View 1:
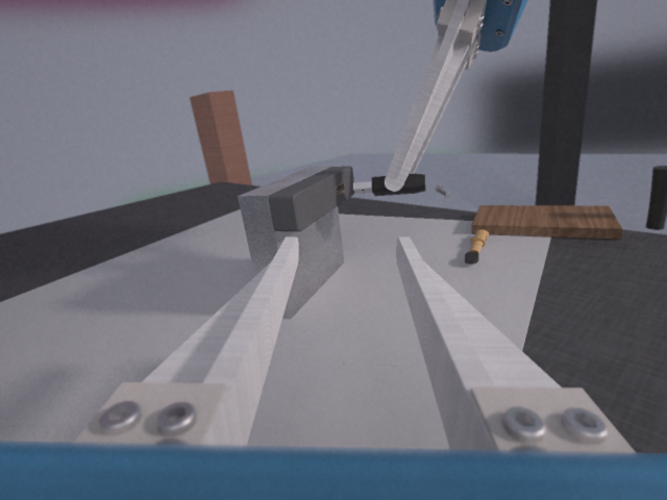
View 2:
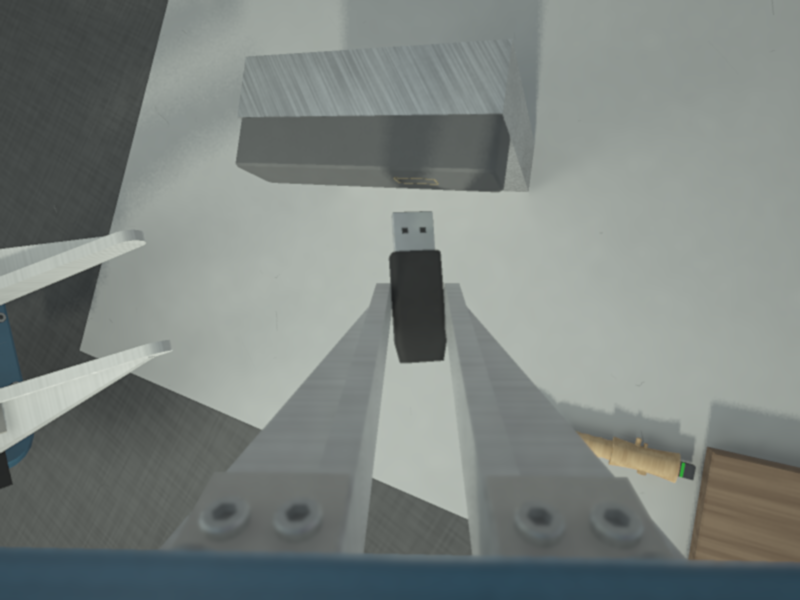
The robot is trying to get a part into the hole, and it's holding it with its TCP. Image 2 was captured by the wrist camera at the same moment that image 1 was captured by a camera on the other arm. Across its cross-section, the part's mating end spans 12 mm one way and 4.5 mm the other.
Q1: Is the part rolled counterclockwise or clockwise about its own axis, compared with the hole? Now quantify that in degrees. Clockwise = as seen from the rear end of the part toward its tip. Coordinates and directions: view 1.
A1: clockwise, 26°
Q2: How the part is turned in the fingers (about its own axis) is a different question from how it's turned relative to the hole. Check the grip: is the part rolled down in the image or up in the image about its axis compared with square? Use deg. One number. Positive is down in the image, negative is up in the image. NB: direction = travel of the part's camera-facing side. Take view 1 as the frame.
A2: -8
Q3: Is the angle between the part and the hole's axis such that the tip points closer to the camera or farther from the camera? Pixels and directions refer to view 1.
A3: closer
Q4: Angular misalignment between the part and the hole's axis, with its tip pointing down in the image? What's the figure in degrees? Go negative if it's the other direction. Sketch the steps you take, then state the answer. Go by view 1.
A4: Tip at (354, 188)
30 mm back along its center line: (402, 184)
If it were straight, that would be at (400, 186)
The difference has a component of 2.3 px up in the image
At about 1.65 px/mm, that's 2.3 / 1.65 = 1.4 mm
Its rear end leans asin(1.4 / 30) = 3° that way, so its tip points down in the image
Answer: 3
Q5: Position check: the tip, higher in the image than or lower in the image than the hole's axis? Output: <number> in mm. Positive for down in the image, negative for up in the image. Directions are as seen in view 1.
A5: -0.1
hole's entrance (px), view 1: (340, 188)
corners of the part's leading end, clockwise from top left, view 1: (352, 182), (356, 187), (356, 193), (352, 189)
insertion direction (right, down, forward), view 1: [-0.91, -0.04, 0.42]
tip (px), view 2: (411, 213)
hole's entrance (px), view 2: (416, 181)
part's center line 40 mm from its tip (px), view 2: (420, 348)
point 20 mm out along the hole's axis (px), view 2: (407, 247)
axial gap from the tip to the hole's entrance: 9.8 mm
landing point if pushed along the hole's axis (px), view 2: (416, 180)
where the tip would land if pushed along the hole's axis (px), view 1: (340, 188)
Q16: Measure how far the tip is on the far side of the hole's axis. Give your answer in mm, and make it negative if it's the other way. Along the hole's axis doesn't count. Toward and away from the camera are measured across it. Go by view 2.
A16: -0.1
